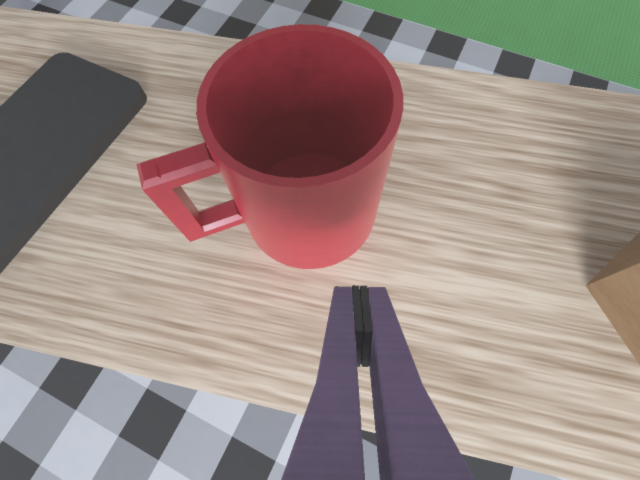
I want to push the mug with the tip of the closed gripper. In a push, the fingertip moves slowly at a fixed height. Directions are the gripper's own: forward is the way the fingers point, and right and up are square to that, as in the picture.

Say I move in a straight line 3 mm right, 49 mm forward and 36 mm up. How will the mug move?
It slides, and turns counterclockwise by about 25° (seen from above).

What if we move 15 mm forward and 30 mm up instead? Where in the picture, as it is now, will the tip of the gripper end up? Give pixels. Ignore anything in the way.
(360, 198)

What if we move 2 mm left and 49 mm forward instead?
(348, 228)
